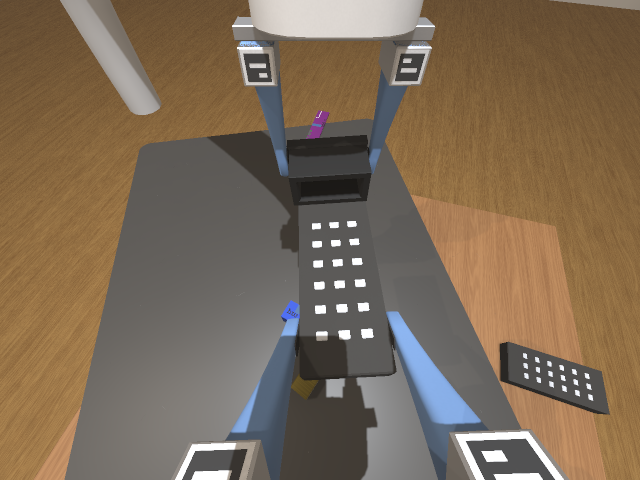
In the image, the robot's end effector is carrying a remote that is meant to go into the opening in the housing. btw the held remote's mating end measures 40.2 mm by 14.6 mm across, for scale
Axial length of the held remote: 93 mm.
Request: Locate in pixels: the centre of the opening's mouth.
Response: (330, 190)
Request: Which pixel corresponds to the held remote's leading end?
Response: (331, 210)
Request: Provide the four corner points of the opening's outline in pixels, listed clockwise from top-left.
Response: (298, 183), (362, 179), (359, 196), (300, 200)
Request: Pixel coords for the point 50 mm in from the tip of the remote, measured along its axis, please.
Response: (338, 284)
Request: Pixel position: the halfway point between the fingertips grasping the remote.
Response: (342, 319)
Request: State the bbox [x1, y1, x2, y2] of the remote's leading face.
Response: [299, 201, 364, 218]
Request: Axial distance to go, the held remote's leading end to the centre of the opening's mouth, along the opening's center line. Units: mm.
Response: 22.1 mm
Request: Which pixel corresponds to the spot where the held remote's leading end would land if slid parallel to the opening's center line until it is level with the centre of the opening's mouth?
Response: (329, 184)
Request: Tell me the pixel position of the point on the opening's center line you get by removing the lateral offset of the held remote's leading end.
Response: (332, 215)
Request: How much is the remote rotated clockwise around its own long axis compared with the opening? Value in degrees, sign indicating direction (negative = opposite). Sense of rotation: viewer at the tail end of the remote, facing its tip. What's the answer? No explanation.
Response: 0.0
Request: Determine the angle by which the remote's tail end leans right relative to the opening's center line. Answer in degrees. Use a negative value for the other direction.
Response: 0.2
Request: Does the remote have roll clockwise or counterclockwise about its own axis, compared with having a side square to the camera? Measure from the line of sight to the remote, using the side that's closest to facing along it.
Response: clockwise
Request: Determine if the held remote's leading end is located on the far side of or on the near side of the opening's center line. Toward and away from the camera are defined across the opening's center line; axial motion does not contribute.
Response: near side
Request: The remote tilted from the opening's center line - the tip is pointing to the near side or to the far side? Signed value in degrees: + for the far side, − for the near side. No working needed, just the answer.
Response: 0.1
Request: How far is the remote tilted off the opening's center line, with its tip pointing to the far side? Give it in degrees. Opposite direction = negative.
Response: 0.1
